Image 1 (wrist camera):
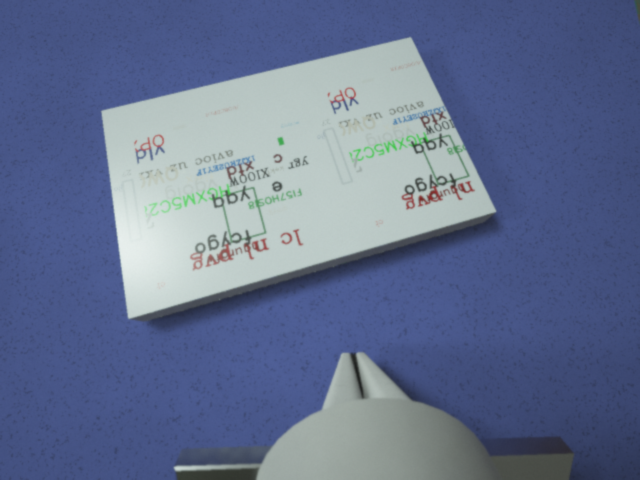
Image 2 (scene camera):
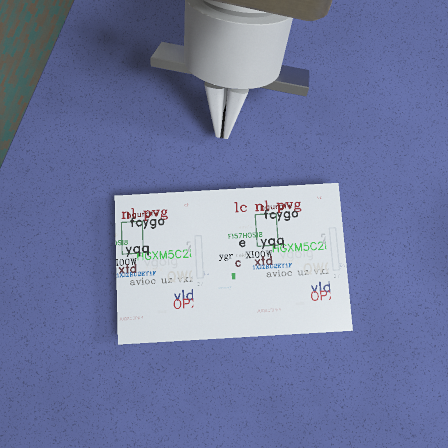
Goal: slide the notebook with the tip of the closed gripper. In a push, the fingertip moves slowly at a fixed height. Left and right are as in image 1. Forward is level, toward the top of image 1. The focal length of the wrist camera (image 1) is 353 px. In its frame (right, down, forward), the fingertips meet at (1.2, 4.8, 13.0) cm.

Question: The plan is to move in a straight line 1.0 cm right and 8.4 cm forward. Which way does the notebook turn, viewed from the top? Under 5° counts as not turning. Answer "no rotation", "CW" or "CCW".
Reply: CCW

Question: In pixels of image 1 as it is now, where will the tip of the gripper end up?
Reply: (370, 168)

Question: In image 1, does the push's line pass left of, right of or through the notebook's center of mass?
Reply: Right of it
